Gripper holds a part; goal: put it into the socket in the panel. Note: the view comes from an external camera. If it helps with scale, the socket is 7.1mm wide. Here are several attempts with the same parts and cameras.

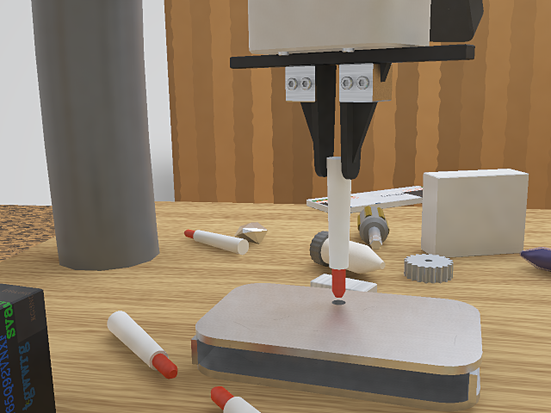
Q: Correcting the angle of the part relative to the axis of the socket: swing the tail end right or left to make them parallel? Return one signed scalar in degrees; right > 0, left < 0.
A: 0

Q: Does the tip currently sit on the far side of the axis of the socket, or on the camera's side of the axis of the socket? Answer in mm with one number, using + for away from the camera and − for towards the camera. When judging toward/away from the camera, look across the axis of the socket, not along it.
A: 0.0

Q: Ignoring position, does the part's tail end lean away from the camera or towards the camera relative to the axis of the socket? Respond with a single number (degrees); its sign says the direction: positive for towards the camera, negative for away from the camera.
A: 0

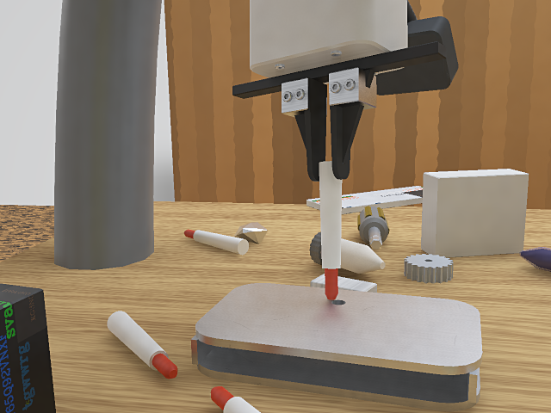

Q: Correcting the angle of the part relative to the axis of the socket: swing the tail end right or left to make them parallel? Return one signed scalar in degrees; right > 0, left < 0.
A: 1

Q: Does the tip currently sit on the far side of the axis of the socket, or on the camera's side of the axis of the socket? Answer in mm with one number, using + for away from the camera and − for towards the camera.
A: 2.4

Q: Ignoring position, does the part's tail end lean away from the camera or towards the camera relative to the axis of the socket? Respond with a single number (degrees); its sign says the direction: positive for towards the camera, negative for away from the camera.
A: -16

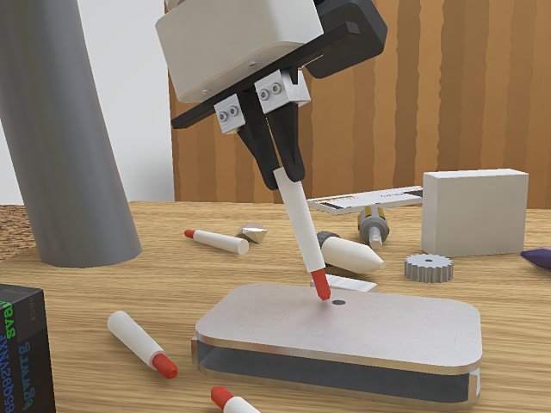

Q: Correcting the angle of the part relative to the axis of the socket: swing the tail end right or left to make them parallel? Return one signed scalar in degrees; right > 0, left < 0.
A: 18

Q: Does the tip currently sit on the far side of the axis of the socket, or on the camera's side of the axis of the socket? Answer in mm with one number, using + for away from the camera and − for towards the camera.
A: 0.1

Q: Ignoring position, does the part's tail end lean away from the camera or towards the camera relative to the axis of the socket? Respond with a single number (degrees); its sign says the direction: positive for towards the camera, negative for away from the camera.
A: -13

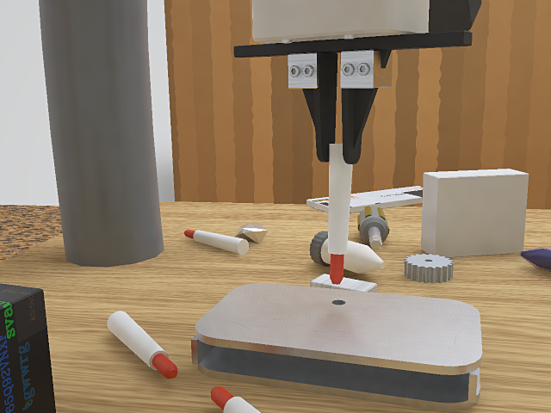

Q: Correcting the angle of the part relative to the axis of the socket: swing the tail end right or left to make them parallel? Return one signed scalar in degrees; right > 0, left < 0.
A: -2

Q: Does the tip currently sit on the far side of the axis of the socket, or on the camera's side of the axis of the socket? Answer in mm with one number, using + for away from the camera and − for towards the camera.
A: 1.6

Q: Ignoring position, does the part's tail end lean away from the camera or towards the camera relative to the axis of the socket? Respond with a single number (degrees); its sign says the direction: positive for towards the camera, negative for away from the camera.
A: -7

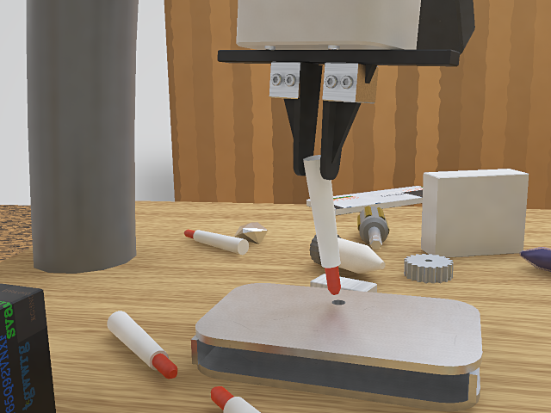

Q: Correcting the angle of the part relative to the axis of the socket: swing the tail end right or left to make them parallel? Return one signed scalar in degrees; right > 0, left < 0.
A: 8

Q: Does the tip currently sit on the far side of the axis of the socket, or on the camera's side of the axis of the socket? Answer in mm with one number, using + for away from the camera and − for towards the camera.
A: 0.2

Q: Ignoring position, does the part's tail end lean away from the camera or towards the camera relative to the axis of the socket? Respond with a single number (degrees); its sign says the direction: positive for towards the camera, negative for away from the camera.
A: 4

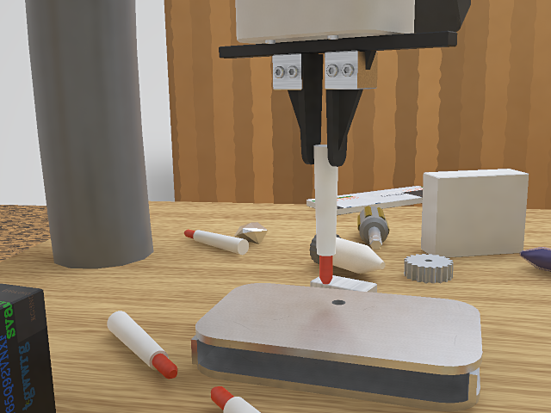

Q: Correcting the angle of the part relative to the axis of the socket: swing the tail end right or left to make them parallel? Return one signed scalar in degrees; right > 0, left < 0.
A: 0

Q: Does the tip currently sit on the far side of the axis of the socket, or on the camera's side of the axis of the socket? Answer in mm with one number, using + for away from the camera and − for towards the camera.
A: 4.3

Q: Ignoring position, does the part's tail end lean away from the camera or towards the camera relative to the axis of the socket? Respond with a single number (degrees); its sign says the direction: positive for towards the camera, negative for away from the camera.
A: 0

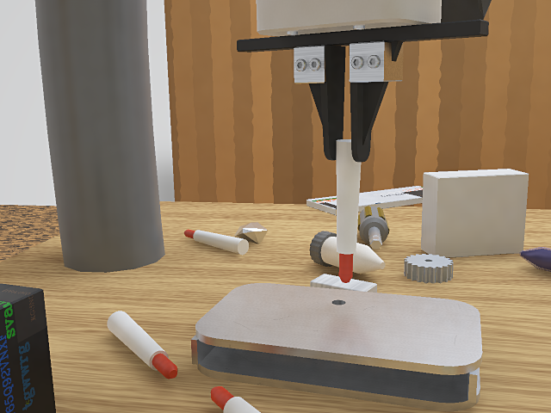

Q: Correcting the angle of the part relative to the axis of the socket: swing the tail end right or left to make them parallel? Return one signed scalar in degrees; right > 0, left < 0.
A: -1

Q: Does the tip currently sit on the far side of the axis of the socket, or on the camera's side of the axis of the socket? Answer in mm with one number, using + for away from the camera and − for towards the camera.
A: -1.7

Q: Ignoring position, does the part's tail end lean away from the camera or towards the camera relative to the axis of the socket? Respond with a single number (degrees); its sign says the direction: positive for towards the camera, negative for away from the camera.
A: 1

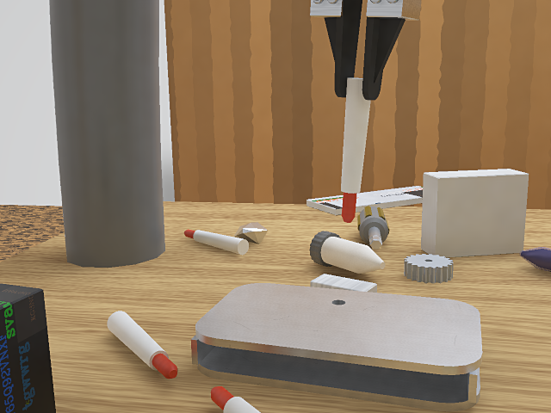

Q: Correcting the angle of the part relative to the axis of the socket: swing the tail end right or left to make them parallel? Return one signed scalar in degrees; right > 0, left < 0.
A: -4

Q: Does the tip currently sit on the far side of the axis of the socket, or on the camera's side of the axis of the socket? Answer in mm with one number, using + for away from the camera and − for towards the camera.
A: 6.3

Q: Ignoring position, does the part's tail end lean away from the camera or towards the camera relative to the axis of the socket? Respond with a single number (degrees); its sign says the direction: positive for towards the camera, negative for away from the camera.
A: 2
